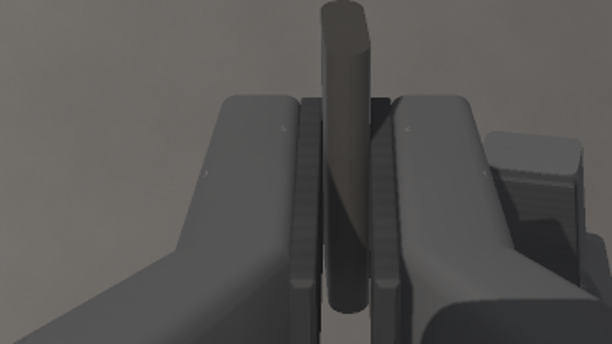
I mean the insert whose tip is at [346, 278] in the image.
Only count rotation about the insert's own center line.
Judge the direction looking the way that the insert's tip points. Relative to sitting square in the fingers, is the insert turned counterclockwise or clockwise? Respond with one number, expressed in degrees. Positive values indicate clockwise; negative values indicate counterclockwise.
-4

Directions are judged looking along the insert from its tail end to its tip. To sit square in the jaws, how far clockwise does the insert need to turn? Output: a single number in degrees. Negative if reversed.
4
